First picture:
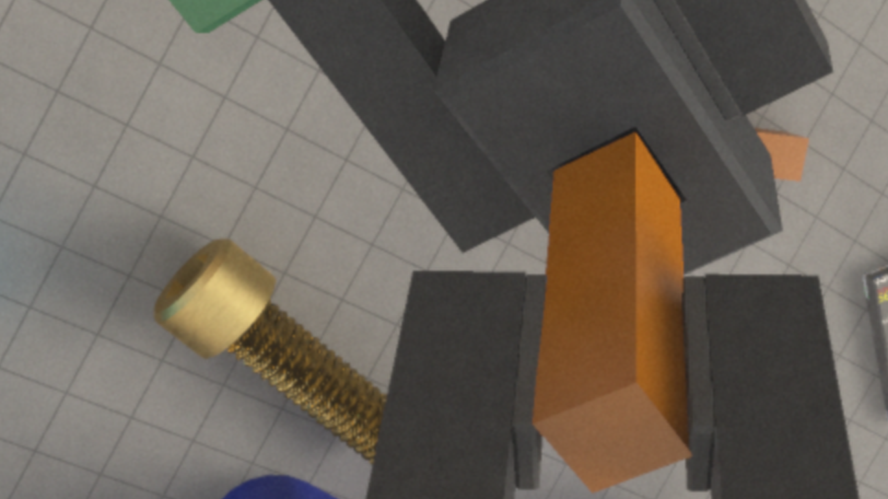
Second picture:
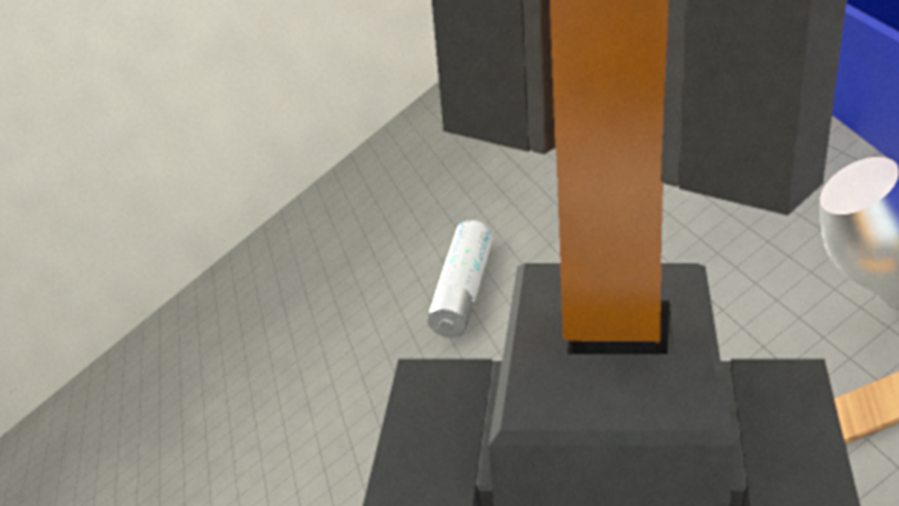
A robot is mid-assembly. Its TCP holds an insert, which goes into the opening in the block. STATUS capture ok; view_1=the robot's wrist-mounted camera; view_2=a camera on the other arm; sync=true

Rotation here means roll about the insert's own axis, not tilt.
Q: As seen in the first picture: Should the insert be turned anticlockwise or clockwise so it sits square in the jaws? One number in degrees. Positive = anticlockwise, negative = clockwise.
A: -30.0

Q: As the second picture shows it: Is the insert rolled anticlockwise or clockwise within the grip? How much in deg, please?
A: 30.0 deg anticlockwise

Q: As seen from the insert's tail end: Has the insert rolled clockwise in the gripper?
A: no
